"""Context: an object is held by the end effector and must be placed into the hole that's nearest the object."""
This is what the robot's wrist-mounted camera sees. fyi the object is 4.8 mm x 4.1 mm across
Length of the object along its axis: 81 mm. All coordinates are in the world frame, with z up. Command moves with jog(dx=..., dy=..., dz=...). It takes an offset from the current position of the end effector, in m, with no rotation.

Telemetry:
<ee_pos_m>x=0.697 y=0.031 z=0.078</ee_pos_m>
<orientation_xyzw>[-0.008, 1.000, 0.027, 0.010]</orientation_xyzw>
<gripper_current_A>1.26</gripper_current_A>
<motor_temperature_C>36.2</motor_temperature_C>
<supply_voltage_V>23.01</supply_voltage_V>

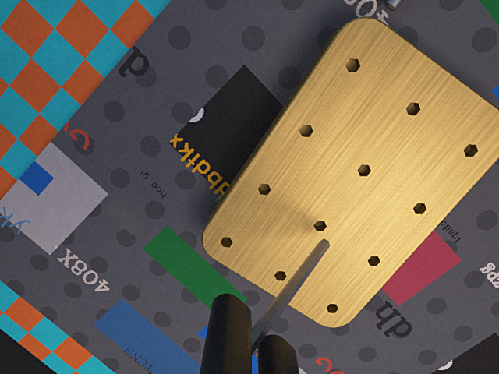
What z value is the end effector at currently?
0.078 m
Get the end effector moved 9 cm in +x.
jog(dx=0.090, dy=0.000, dz=0.000)
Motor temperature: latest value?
36.2 C
